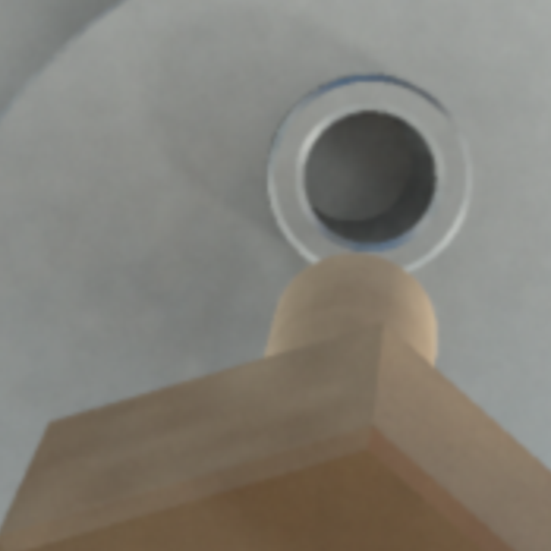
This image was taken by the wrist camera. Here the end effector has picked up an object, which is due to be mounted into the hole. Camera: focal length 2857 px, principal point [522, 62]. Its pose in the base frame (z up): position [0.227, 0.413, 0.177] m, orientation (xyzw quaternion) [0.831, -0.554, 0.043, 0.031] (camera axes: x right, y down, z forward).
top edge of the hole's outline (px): [370, 110]
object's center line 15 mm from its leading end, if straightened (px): [371, 367]
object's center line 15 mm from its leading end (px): [339, 435]
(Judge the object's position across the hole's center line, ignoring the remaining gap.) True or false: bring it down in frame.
False
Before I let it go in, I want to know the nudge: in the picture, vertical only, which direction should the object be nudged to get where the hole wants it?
Up
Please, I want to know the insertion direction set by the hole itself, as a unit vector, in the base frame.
[0.00, 0.00, -1.00]
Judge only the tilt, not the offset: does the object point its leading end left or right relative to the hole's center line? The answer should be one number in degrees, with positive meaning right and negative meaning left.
5
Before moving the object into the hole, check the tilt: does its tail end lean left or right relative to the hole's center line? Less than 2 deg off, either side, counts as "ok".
left
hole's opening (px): [370, 177]
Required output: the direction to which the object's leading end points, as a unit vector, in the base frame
[0.21, -0.01, -0.98]
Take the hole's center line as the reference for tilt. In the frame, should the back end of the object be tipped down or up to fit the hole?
up
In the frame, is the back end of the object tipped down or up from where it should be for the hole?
down
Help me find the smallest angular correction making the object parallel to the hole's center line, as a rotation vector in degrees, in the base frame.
[0, 12, 0]
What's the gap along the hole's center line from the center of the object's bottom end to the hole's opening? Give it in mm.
Unclear when looking along the axis: probably 25 to 42 mm. A look from the side would settle it.
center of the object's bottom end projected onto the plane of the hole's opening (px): [327, 274]
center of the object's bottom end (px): [354, 331]
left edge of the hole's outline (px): [303, 177]
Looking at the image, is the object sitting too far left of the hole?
Yes
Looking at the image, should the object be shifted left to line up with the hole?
No
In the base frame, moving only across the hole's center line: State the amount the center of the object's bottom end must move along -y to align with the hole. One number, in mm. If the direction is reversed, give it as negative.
0
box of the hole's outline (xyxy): [303, 110, 437, 244]
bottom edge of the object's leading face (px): [355, 409]
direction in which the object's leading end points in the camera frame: [-0.02, -0.19, 0.98]
